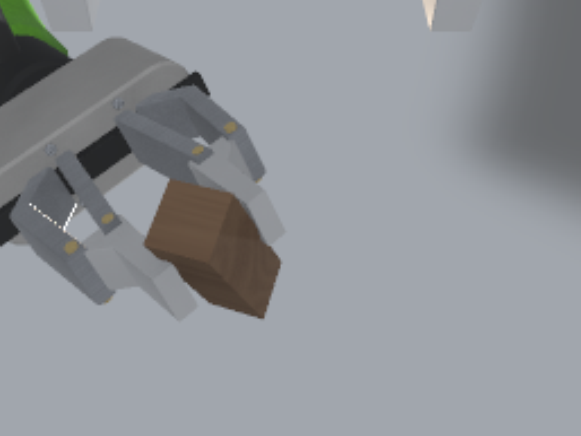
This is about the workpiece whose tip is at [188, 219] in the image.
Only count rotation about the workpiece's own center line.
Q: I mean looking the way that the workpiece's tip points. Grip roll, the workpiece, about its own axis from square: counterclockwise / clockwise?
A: clockwise
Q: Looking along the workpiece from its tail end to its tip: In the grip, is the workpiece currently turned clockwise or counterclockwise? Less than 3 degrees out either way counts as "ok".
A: clockwise
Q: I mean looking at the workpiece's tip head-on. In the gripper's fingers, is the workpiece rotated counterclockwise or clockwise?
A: counterclockwise
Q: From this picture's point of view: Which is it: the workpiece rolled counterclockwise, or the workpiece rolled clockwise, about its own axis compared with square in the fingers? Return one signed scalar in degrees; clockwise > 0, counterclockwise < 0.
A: -29
